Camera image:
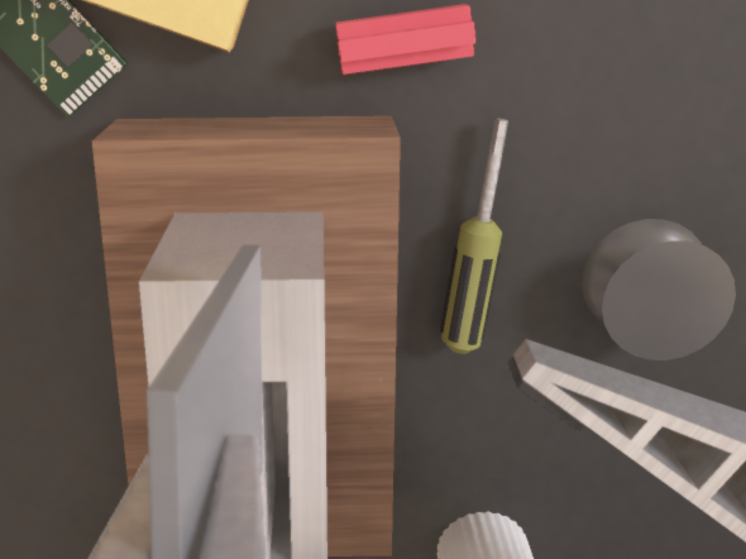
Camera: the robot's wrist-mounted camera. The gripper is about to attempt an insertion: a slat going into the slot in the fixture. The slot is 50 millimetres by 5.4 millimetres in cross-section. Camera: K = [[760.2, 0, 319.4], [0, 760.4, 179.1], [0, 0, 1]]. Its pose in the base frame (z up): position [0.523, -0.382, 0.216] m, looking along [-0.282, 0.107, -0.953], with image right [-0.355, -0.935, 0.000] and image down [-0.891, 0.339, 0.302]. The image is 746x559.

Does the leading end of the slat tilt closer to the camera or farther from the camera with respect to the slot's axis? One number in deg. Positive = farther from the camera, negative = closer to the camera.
8

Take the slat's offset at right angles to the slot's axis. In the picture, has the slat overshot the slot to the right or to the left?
It has overshot to the left.

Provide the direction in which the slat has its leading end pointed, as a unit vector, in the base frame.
[-0.16, 0.00, -0.99]

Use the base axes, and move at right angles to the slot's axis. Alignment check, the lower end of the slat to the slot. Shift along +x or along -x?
-x

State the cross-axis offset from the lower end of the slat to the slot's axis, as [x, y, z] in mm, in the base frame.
[-36.6, 9.9, 0.0]

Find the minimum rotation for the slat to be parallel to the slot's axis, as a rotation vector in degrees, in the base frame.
[0, -9, 0]

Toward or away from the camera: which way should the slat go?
Away from the camera

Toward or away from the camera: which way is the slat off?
Toward the camera

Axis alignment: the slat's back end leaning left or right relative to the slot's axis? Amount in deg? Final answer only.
left, 4°

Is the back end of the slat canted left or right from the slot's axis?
left
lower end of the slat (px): (253, 359)
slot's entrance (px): (277, 476)
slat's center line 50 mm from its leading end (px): (200, 499)
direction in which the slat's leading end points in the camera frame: [0.06, -0.16, 0.99]
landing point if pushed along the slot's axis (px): (257, 331)
